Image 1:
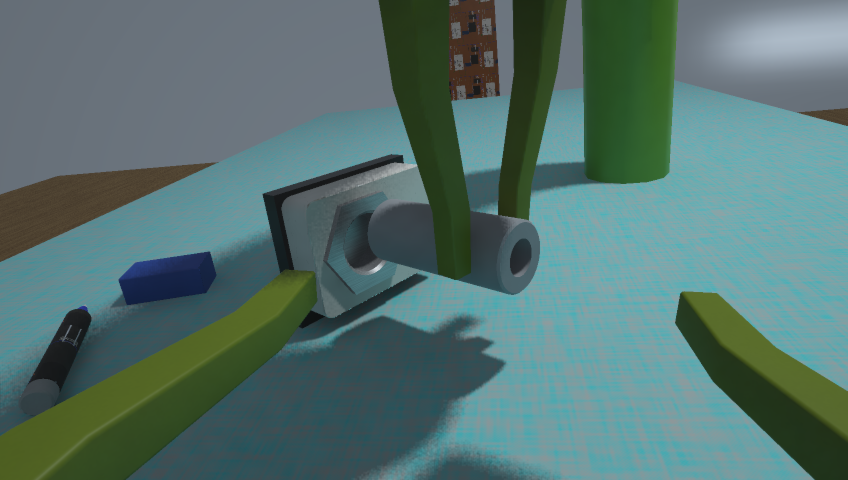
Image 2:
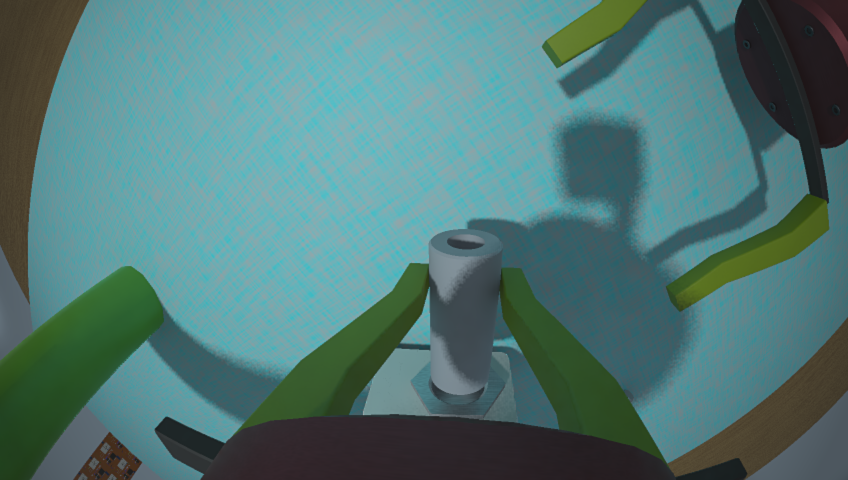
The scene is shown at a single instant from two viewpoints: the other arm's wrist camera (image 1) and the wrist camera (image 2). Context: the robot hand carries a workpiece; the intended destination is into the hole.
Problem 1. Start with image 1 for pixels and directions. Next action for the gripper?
Move the workpiece 9.0 mm toward the bottom of the picture and 5.3 mm to the far side. Then slide it straight in.
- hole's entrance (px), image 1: (369, 242)
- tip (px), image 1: (391, 229)
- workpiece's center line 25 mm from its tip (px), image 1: (428, 237)
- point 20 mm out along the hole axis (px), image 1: (396, 249)
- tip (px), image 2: (459, 373)
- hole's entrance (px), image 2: (458, 382)
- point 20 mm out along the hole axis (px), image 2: (459, 358)
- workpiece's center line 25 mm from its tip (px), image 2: (462, 337)
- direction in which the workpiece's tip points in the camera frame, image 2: [0.02, 0.92, 0.39]
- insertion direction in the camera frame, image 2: [0.02, 0.92, 0.39]
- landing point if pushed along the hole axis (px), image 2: (458, 395)
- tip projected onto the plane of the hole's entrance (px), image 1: (366, 224)
